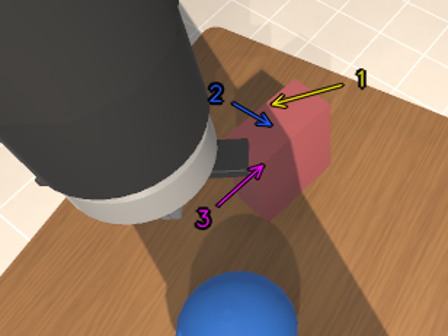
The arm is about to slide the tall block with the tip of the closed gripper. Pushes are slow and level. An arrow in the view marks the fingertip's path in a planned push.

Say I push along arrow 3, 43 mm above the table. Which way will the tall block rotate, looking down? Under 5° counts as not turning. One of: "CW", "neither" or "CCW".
neither
